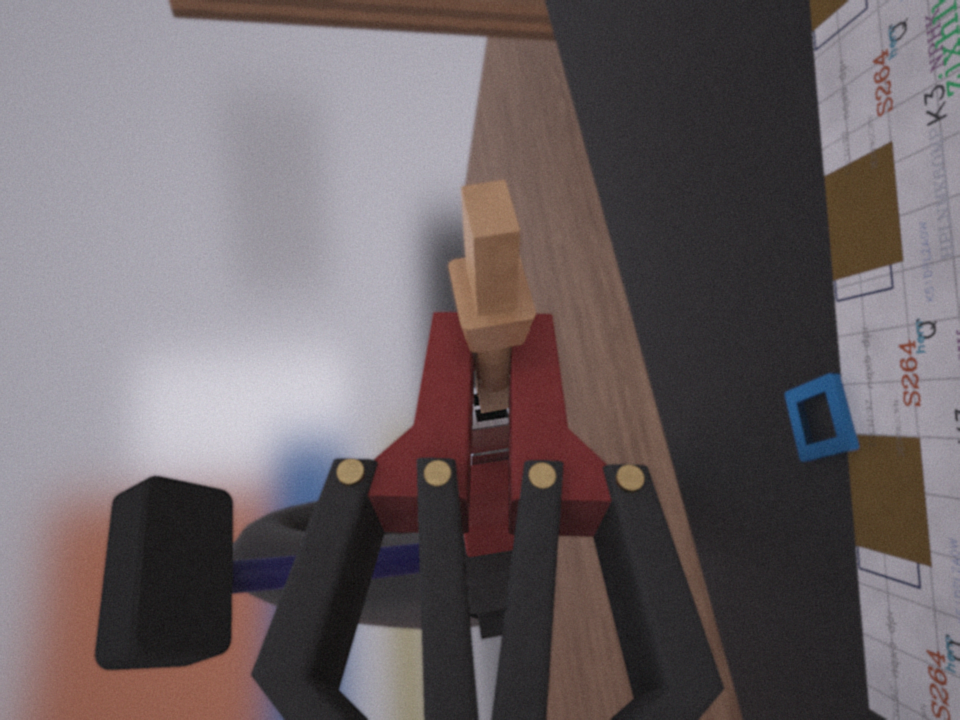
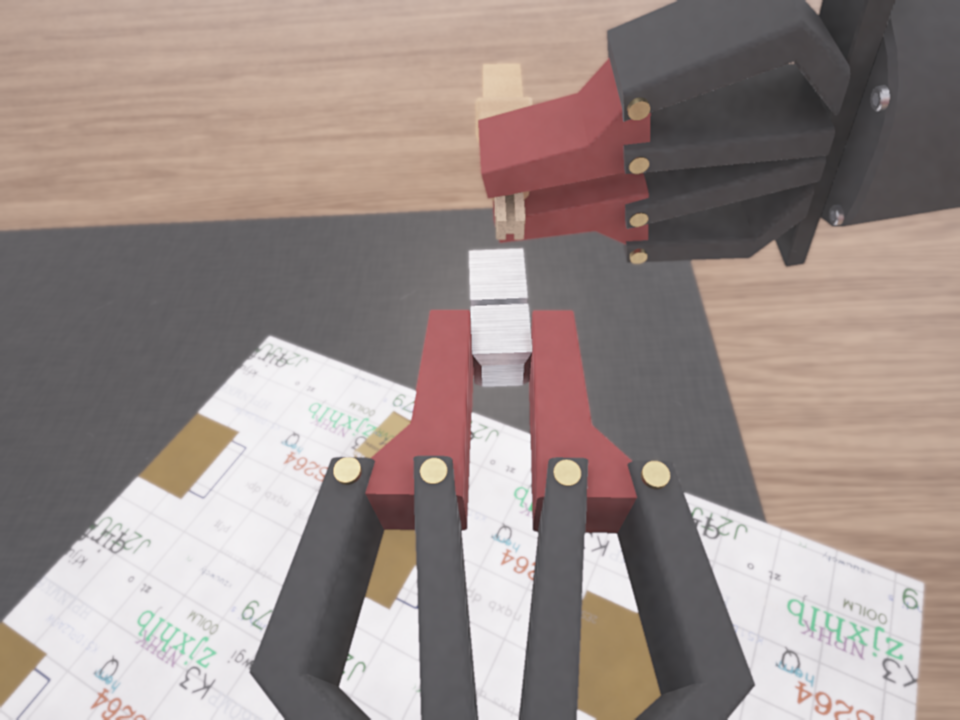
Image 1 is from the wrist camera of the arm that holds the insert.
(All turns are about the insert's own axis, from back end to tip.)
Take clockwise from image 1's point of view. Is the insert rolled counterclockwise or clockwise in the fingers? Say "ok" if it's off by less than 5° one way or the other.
counterclockwise
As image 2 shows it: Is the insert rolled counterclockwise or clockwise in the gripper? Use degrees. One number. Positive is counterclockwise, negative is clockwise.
-12
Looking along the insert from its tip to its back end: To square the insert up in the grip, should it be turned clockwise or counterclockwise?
counterclockwise
